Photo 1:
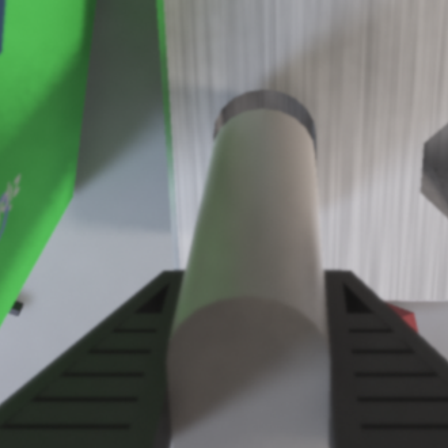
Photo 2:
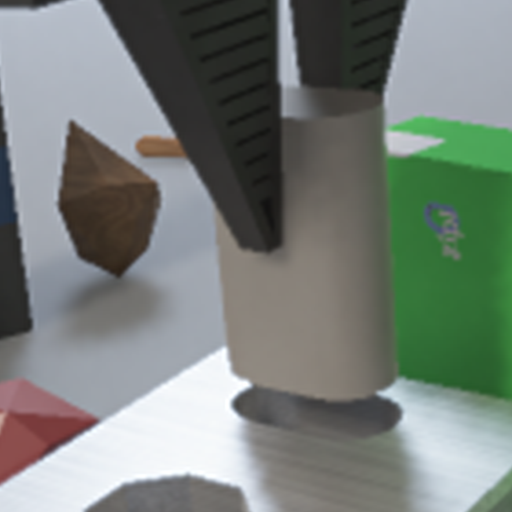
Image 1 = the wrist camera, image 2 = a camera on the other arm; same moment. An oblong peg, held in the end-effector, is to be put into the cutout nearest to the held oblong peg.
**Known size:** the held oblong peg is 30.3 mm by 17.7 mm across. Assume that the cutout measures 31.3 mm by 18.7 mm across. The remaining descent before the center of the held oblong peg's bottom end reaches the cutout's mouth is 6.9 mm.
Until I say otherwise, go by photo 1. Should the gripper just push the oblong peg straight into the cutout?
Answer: Yes. It's lined up and straight, so guide it straight in.
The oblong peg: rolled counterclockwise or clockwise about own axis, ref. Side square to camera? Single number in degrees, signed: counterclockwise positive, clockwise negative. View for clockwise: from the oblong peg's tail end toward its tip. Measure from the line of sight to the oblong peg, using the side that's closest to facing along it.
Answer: +4.0
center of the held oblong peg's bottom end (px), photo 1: (263, 188)
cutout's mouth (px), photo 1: (265, 168)
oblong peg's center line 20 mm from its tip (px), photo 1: (259, 259)
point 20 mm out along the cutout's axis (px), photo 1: (260, 231)
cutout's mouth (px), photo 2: (314, 407)
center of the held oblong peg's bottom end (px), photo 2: (311, 370)
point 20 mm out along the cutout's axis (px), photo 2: (307, 298)
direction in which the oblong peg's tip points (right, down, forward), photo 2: [0.11, 0.93, 0.35]
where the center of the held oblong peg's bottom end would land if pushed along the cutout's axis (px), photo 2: (314, 407)
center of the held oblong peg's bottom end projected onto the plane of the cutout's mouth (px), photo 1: (265, 168)
